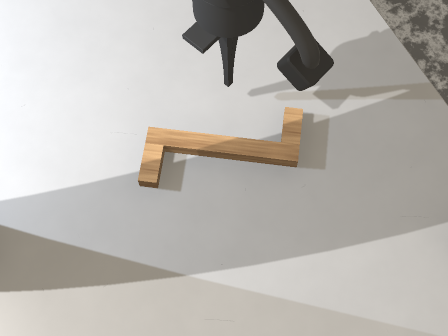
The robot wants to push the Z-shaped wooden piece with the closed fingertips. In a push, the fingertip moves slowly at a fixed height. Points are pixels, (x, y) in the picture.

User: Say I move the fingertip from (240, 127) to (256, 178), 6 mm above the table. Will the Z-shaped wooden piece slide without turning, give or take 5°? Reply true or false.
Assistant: false
